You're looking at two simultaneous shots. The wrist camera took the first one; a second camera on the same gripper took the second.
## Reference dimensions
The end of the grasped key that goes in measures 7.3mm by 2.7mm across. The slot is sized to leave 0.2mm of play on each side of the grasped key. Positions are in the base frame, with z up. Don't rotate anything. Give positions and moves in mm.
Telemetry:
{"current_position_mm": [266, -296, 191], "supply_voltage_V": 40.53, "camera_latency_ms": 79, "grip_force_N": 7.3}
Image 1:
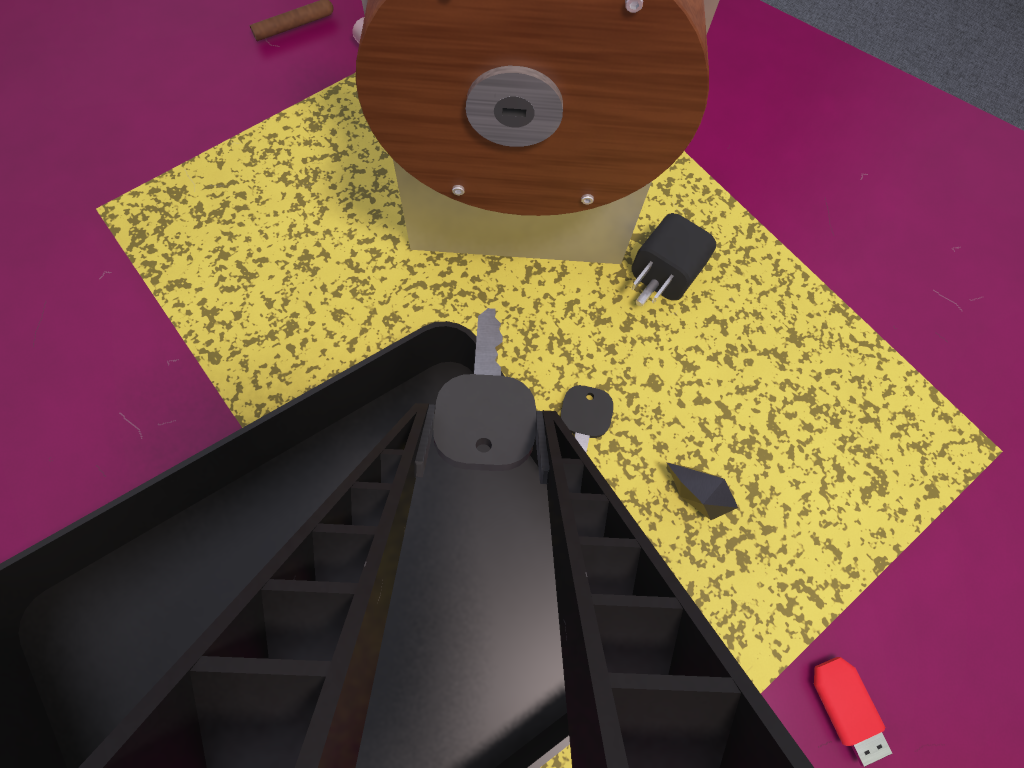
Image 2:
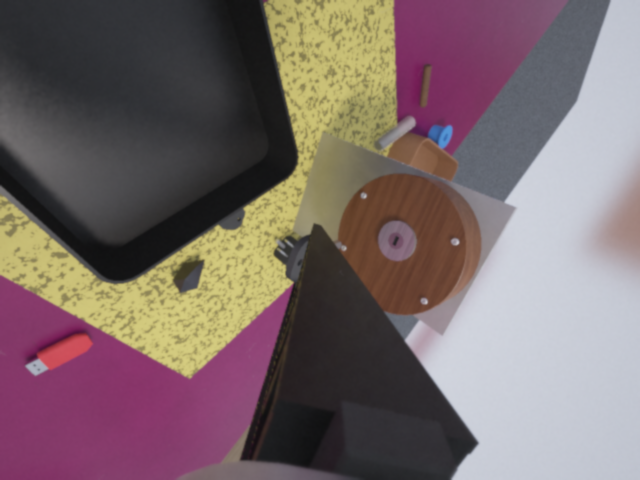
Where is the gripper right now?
[266, -296, 191]
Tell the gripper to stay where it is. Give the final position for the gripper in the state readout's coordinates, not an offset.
[266, -296, 191]
